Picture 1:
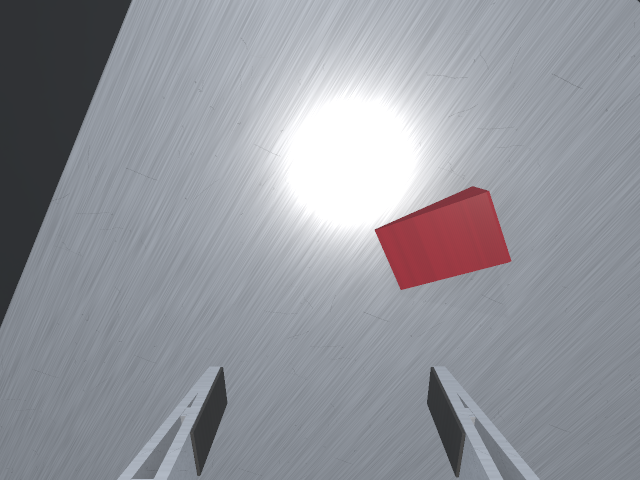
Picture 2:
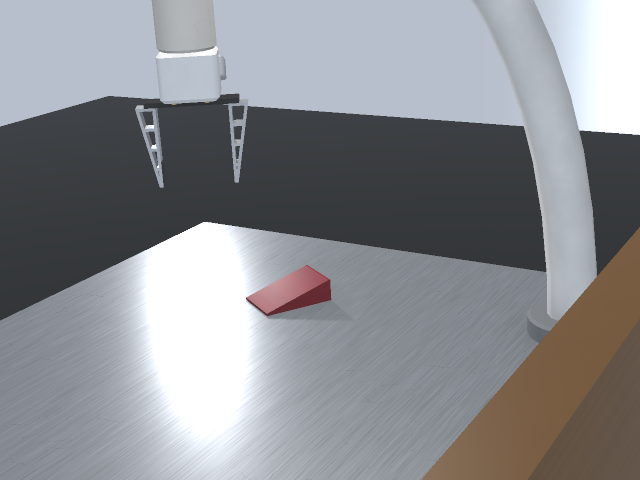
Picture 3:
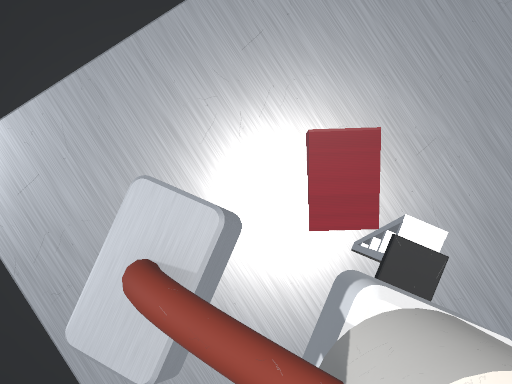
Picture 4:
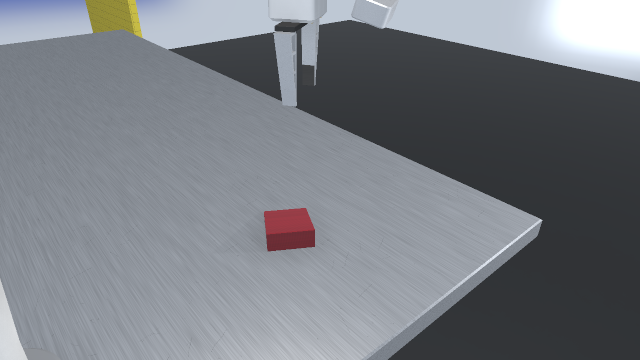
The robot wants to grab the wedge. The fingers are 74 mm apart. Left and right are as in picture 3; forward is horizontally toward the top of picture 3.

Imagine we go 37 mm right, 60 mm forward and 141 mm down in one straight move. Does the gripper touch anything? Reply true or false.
true
